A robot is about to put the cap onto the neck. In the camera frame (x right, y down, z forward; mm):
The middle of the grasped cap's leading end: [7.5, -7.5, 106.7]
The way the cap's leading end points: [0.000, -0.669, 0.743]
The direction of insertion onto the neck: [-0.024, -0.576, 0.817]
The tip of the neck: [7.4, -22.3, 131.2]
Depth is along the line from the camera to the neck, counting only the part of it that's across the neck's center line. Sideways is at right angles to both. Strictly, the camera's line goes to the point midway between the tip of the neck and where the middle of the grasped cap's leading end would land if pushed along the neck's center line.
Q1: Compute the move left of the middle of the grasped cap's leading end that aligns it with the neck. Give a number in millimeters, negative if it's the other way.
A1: -0.2
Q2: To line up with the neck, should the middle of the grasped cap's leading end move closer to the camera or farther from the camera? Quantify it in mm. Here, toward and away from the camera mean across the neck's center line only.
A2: 2.1 mm farther
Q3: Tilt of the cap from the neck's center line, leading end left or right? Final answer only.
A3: Right
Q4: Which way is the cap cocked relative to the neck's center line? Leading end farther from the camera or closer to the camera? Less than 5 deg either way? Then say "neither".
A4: Closer
